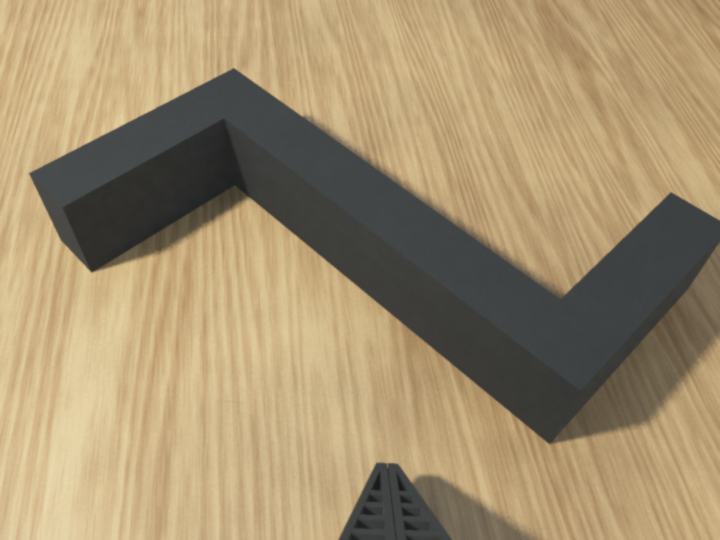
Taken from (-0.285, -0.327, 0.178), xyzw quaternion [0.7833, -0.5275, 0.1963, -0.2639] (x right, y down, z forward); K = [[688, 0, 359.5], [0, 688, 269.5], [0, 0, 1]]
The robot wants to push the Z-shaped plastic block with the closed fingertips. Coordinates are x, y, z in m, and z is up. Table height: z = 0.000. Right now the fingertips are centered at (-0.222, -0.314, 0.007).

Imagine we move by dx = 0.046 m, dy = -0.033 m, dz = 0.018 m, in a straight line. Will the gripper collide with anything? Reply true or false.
true
